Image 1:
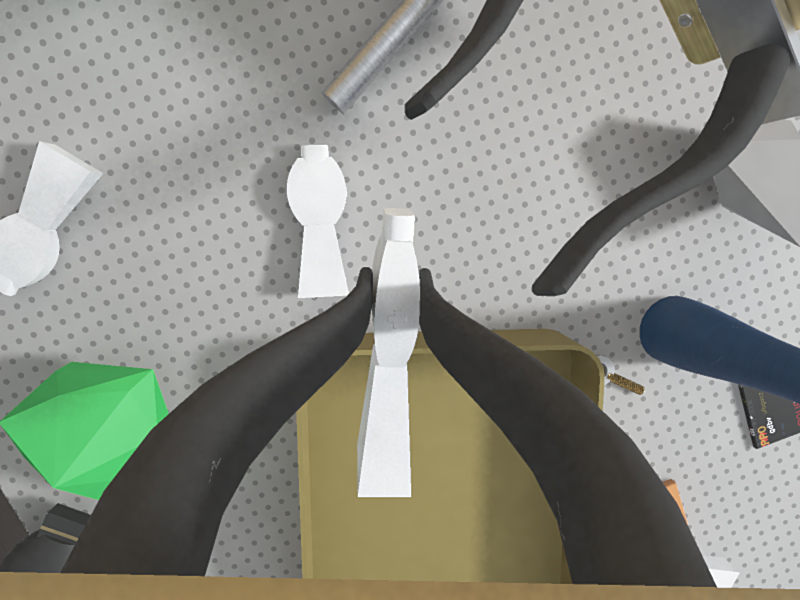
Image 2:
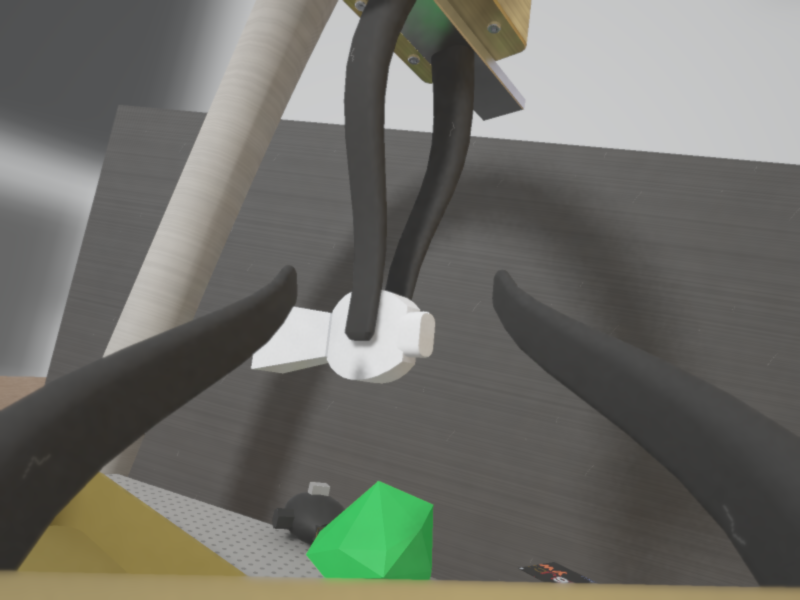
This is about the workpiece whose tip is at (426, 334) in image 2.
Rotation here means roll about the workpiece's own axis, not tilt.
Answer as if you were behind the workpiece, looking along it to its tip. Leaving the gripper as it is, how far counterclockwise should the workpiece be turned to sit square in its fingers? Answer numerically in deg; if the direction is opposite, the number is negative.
4
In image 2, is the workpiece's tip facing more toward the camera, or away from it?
toward
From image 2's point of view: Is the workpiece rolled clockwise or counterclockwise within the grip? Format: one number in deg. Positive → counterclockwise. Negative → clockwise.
4
